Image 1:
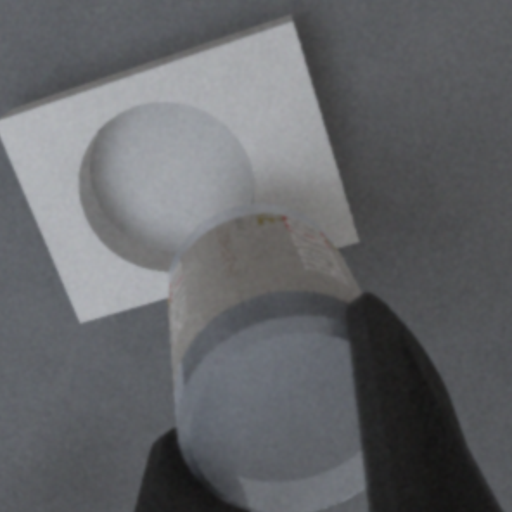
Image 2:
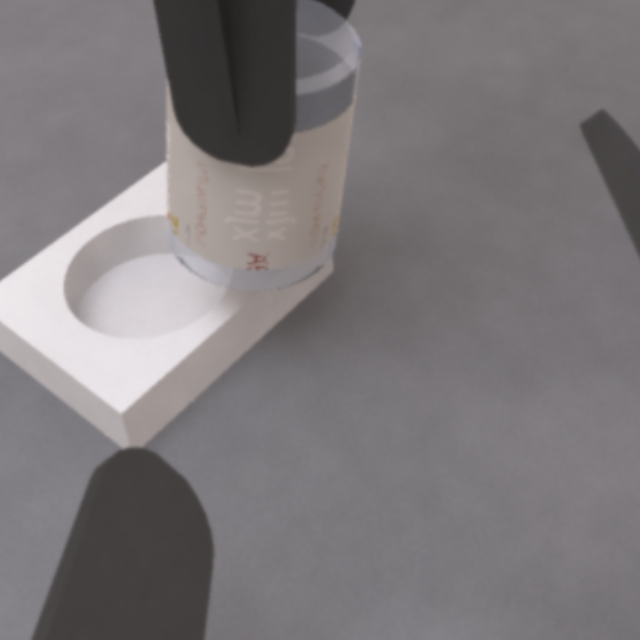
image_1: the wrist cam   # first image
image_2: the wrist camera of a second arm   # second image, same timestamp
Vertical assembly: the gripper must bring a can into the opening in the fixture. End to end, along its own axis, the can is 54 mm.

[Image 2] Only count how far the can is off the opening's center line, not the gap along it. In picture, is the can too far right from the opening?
Yes
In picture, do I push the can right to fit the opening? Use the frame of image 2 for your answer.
No
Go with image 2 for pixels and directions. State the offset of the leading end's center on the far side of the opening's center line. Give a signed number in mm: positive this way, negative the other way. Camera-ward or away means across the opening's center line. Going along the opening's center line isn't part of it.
-8.4
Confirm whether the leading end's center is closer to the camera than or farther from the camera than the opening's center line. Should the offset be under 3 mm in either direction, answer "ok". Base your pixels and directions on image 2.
closer
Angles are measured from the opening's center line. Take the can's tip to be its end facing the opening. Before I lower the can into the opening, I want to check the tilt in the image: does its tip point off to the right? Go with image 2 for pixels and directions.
No
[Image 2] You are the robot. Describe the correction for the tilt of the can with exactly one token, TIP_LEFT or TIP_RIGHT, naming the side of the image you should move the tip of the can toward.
TIP_RIGHT
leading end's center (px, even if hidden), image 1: [255, 282]
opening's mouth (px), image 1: [166, 190]
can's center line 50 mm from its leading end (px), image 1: [292, 413]
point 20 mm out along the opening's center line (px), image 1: [155, 218]
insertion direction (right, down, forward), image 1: [0.05, -0.35, 0.94]
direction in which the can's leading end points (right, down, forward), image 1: [-0.08, -0.38, 0.92]
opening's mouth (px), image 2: [148, 273]
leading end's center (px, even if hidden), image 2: [251, 236]
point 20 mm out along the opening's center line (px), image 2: [134, 211]
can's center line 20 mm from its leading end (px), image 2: [256, 167]
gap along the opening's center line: 14.0 mm
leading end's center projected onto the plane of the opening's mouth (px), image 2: [256, 279]
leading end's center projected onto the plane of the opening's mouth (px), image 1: [256, 258]
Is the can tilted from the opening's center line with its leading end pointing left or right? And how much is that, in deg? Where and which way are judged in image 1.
left, 8.3°
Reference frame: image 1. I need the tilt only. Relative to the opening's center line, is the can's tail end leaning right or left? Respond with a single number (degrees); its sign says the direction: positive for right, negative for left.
8.3
